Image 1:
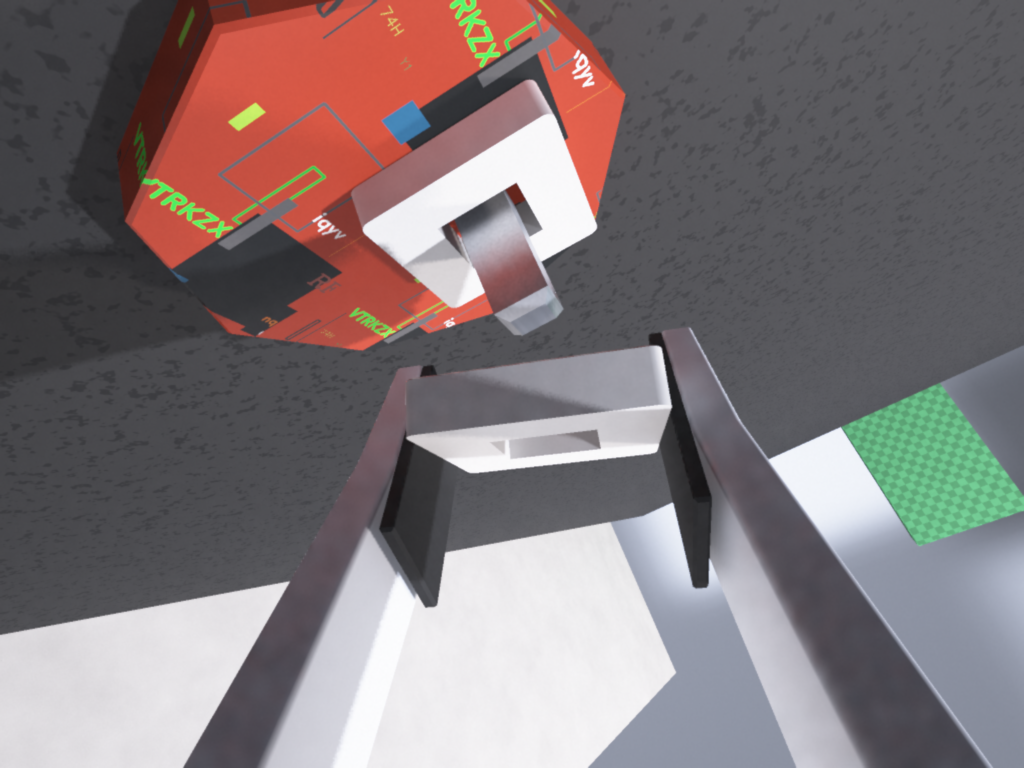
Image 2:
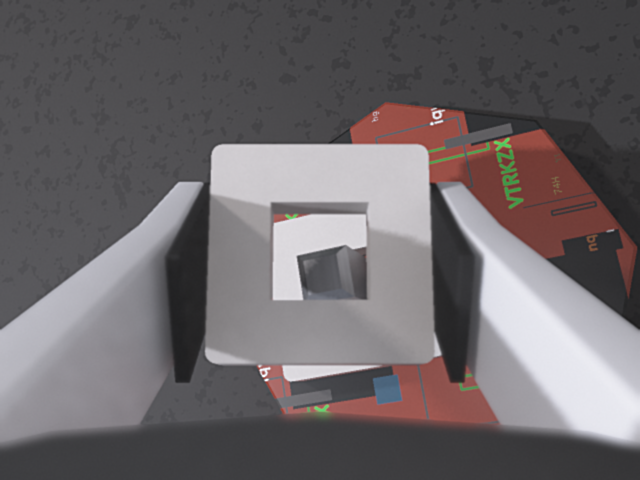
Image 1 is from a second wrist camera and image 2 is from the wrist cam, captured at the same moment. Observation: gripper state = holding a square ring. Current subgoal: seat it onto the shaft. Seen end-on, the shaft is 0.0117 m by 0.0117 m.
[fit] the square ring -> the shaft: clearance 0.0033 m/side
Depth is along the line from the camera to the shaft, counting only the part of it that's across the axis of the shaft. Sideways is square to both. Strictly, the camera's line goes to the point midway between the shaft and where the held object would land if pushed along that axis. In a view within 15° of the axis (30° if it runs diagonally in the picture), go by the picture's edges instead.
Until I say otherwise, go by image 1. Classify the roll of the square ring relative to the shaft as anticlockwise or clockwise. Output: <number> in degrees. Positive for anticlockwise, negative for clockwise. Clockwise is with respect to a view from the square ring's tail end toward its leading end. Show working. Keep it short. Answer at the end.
Across its leading end, its midline runs from (440, 410) to (654, 382)
Matched to the shaft, that would run from (447, 414) to (653, 377)
So it's rolled about 9° clockwise
Final answer: -9
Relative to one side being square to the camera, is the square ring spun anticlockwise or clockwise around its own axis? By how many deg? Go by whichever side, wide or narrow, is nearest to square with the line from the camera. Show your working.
Across its leading end, its midline runs from (440, 410) to (654, 382)
Square to the camera, that would run from (438, 407) to (653, 386)
So it's rolled about 6° anticlockwise
Final answer: anticlockwise, 6 degrees
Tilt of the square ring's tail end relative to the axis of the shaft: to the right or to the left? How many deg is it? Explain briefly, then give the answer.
Leading end at (544, 397)
10 mm back along its center line: (549, 449)
If it were straight, that would be at (564, 444)
The difference has a component of 15.7 px to the left
At about 5.46 px/mm, that's 15.7 / 5.46 = 2.9 mm
Its tail end leans asin(2.9 / 10) = 17° that way, so its leading end points to the right
Final answer: left, 17 degrees
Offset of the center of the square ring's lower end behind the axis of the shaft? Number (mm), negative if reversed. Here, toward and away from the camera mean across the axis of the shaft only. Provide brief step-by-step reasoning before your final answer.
Image 1: leading end at (544, 397), shaft at (533, 319)
Image 2: leading end at (319, 259), shaft at (322, 274)
Let g be the gap along the axis, d the offset away from image 1's camera, and s the offset to the right in image 1
s ≈ -4.1 mm
In image 1 it looks 14.1 mm out along the axis: 0.89 g + 0.45 d + 0.01 s = 14.1
In image 2 it looks -2.4 mm across the axis (down is positive): -0.9 d + 0.44 s = -2.4
Solving: g = 15.6 mm, d = 0.7 mm
Final answer: 0.7
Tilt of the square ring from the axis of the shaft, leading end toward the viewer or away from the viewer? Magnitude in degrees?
toward, 1 degree
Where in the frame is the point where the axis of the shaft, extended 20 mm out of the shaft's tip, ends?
(573, 408)
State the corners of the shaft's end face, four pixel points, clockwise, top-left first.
(510, 322), (545, 303), (556, 317), (522, 335)
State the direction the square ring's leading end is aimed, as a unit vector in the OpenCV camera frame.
[-0.08, -0.95, 0.31]
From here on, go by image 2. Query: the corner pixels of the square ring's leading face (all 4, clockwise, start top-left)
(218, 160), (421, 160), (427, 365), (212, 365)
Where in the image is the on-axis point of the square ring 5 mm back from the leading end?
(319, 254)
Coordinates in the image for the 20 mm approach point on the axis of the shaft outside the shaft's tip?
(292, 261)
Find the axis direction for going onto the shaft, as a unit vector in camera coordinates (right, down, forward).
[0.29, 0.17, 0.94]
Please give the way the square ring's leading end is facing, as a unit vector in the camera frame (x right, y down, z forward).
[0.00, 0.21, 0.98]
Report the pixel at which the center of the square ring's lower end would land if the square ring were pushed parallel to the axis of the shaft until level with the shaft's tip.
(340, 270)
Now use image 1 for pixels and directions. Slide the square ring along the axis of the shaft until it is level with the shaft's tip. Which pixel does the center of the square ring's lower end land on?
(515, 329)
